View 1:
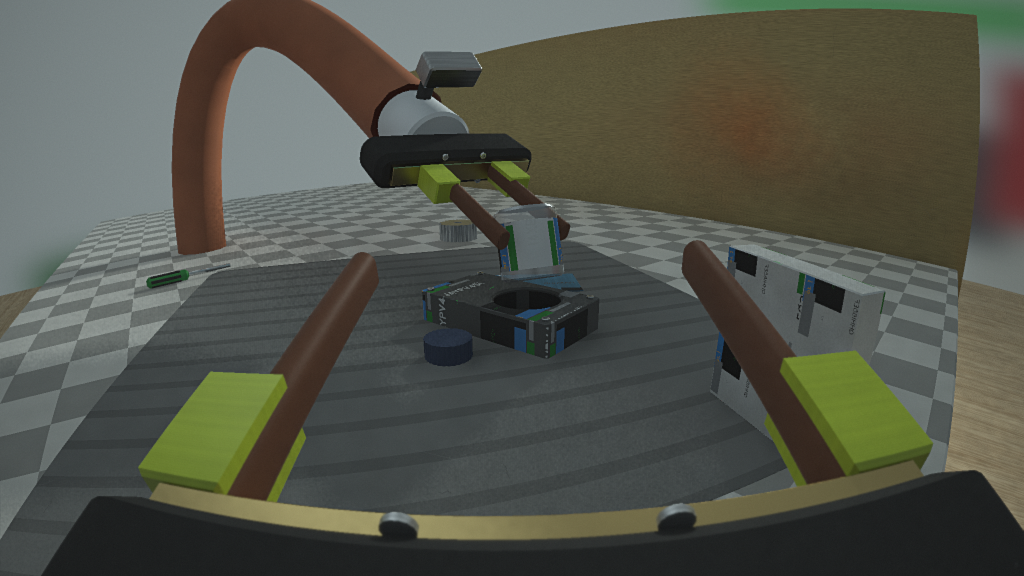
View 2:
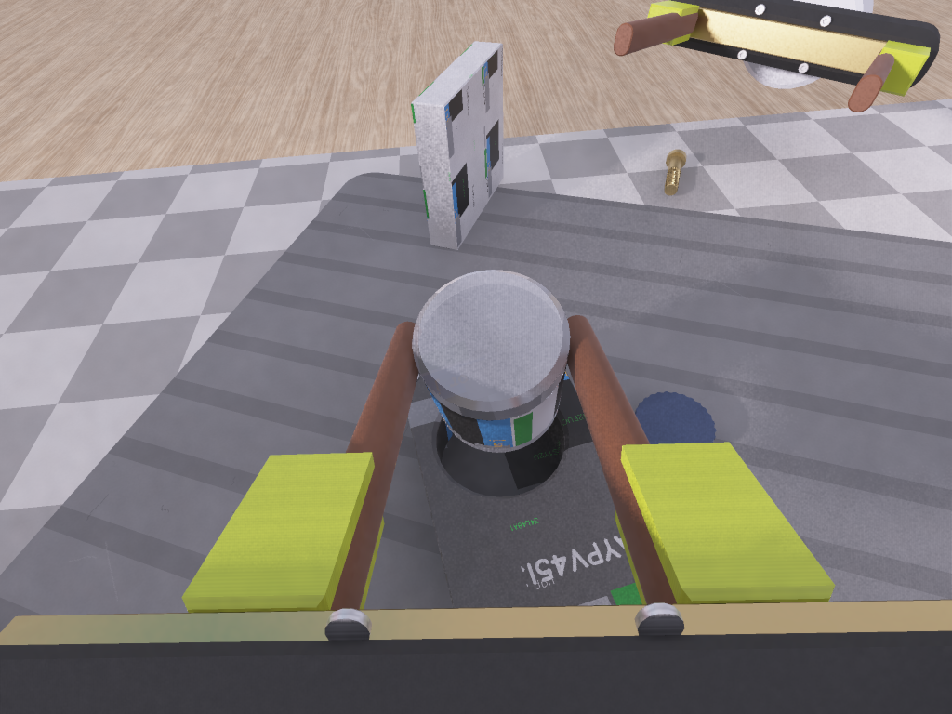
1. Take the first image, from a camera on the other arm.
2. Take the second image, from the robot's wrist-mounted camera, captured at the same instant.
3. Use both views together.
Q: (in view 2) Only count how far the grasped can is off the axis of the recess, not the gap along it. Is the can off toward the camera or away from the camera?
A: away from the camera
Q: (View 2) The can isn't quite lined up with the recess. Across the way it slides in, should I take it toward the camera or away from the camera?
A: toward
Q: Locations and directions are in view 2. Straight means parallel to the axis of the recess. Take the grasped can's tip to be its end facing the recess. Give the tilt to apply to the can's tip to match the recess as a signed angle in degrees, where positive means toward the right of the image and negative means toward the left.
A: -2.5°
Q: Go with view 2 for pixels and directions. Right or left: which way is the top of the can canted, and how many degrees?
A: Left, 2.5 degrees
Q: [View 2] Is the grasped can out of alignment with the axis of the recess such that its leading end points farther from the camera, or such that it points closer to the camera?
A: farther
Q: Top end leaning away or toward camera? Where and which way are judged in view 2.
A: toward
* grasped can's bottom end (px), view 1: (533, 278)
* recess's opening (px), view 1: (527, 297)
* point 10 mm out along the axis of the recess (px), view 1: (527, 283)
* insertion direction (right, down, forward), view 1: [0.00, 0.96, 0.28]
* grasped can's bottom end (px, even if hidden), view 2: (498, 394)
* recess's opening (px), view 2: (499, 434)
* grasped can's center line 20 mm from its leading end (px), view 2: (495, 372)
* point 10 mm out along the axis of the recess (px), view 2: (499, 418)
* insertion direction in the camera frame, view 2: [0.05, 0.65, 0.76]
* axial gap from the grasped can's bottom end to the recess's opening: 14.8 mm
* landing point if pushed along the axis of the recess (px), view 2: (499, 418)
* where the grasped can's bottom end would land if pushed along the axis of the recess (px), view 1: (533, 300)
